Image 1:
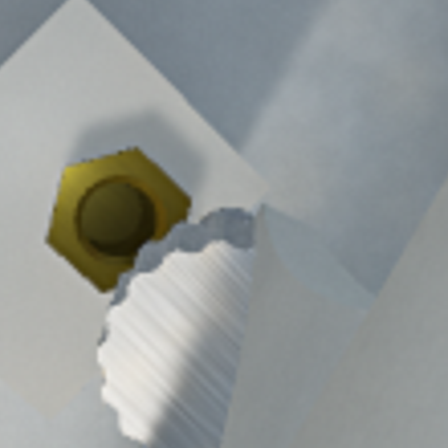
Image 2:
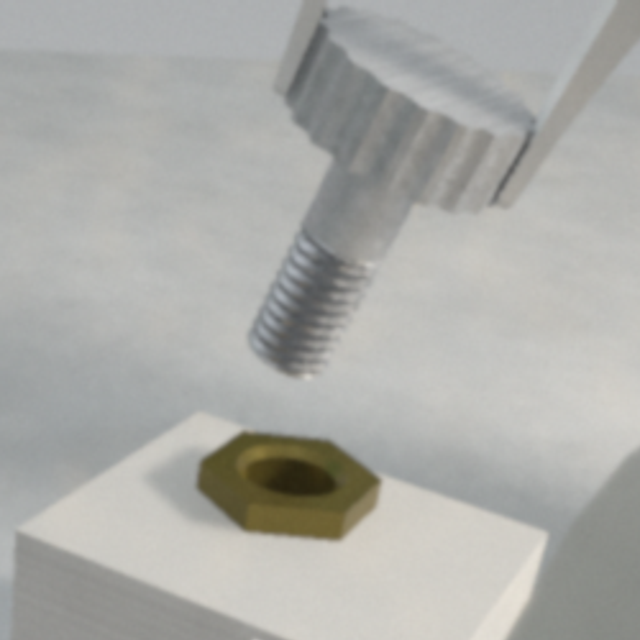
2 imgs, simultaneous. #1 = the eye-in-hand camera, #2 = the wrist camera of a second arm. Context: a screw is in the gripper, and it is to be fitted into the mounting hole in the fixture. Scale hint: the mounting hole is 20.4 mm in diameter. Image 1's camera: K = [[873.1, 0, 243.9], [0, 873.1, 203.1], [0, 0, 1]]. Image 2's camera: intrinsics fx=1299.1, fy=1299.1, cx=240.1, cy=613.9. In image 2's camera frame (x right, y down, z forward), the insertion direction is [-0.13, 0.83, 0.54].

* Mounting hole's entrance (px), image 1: (120, 220)
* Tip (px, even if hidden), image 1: (230, 242)
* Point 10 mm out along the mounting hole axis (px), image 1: (124, 224)
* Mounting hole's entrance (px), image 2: (291, 469)
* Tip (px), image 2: (285, 354)
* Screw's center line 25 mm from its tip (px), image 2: (332, 261)
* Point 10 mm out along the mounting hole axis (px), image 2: (298, 428)
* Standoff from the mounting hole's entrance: 15.7 mm
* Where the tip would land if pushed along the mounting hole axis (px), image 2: (275, 416)
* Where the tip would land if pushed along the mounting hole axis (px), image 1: (217, 236)

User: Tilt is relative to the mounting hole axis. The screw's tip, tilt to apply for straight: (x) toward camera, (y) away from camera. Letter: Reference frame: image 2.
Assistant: x

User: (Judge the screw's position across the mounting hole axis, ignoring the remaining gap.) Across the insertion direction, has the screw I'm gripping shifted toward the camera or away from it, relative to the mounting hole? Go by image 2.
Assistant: It has shifted away from the camera.

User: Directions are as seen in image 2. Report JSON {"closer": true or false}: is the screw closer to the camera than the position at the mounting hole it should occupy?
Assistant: {"closer": false}
